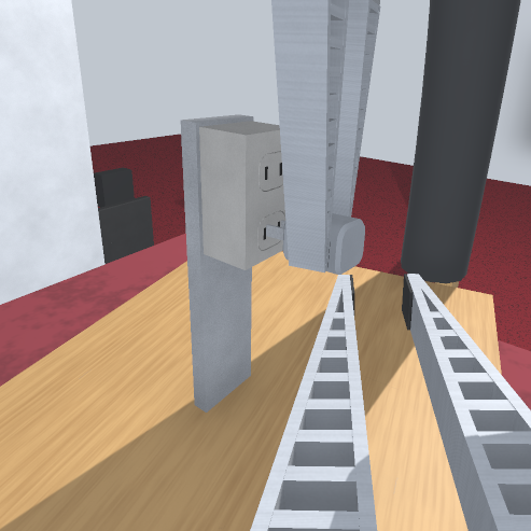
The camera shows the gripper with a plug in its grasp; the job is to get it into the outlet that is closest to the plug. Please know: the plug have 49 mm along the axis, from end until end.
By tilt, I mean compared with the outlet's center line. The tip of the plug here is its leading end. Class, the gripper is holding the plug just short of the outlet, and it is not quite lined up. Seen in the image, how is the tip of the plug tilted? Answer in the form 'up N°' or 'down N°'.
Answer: down 2.9°

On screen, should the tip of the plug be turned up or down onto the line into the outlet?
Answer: up

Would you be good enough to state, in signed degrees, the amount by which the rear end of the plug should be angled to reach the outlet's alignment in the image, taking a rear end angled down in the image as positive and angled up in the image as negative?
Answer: +2.9°

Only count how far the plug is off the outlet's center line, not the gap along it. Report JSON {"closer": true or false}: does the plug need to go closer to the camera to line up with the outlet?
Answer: {"closer": false}

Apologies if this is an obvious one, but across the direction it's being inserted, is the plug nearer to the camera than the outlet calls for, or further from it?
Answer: nearer

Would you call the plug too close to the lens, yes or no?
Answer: Yes

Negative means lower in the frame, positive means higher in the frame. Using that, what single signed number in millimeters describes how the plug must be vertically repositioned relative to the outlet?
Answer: -2 mm

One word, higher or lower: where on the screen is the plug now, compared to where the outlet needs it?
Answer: higher
